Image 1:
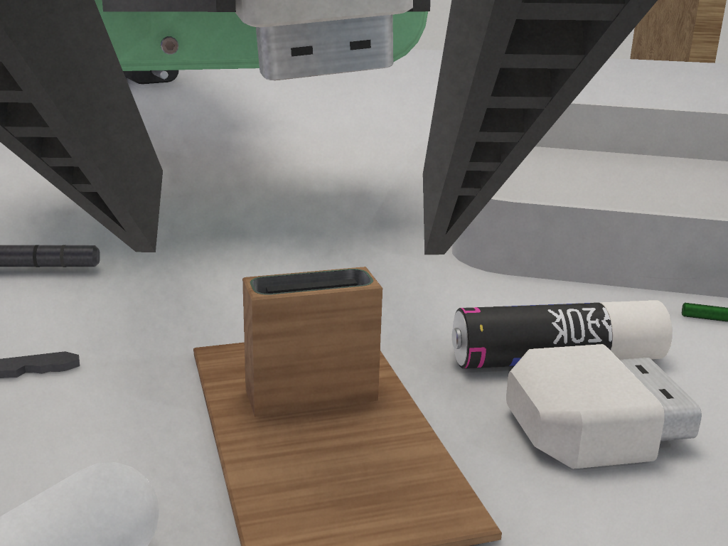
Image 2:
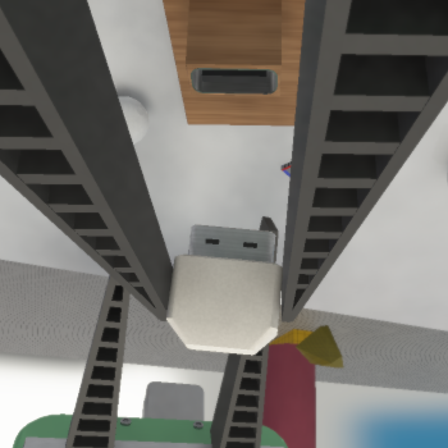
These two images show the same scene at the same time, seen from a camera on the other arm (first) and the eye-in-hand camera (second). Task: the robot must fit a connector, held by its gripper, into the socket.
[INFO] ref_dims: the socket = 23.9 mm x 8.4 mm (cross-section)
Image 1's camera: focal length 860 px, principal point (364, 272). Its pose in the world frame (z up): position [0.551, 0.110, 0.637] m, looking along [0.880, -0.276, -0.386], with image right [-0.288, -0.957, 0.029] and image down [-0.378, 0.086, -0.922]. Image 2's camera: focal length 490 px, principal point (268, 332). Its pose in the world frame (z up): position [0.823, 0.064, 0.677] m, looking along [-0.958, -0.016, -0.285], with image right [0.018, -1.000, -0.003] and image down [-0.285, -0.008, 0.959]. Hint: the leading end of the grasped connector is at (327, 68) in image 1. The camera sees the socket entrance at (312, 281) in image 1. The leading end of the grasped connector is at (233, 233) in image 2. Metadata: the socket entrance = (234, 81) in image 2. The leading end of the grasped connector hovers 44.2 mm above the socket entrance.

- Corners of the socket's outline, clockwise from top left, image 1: (250, 278), (362, 268), (374, 284), (257, 295)
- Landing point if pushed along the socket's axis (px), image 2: (237, 102)
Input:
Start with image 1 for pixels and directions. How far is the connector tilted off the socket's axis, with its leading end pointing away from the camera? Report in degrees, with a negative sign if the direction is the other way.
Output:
6
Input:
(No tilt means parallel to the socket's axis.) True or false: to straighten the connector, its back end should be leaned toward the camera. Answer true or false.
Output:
false
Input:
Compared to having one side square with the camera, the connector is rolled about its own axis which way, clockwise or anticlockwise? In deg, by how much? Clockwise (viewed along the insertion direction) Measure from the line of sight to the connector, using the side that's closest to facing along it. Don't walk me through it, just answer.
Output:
Anticlockwise, 14°
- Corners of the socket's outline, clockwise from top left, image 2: (191, 69), (276, 70), (275, 93), (194, 91)
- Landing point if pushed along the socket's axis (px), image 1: (324, 297)
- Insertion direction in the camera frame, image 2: [0.00, -0.96, 0.28]
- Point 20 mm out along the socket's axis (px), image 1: (312, 187)
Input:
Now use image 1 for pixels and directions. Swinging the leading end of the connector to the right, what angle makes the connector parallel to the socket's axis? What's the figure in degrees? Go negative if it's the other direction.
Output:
-4
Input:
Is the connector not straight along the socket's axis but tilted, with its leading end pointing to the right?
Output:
Yes
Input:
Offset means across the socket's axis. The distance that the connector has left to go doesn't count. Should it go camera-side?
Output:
No.
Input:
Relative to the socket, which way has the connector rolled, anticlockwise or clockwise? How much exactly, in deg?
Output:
0°
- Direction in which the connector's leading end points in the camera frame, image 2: [0.09, -0.98, 0.20]
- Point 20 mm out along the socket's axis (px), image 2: (232, 140)
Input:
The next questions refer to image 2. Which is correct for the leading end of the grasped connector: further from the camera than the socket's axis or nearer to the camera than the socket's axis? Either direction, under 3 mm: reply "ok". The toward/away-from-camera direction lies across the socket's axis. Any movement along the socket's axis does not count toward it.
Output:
Further
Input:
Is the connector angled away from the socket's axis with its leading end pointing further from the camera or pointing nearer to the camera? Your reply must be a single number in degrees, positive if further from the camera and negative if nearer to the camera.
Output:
-5
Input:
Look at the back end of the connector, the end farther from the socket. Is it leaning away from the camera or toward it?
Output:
Away
